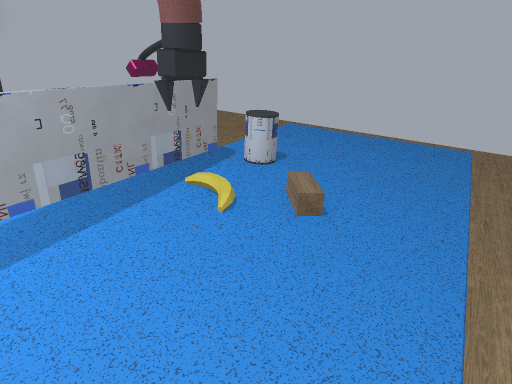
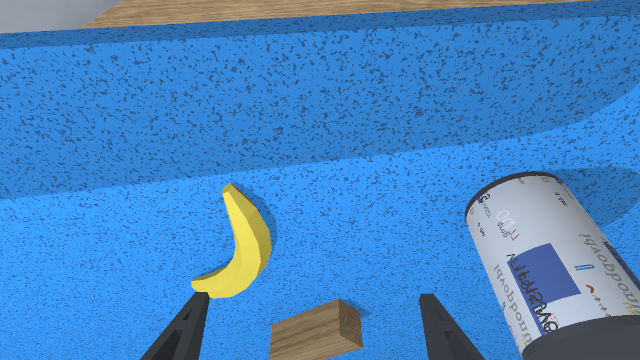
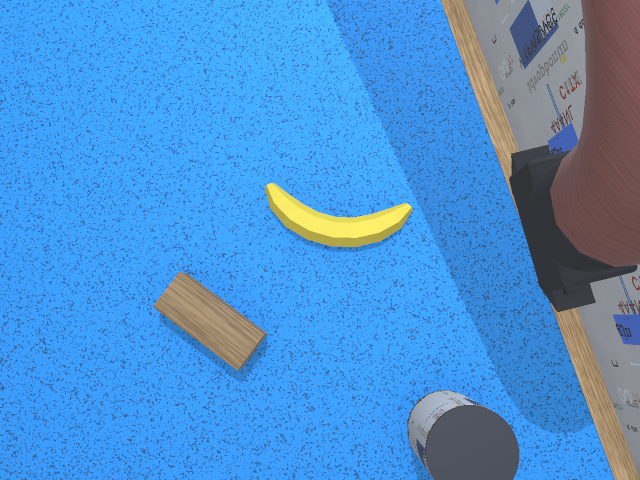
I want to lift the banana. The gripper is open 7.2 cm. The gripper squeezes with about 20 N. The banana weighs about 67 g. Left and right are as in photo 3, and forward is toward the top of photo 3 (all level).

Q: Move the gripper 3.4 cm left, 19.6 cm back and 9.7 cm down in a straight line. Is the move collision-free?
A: No
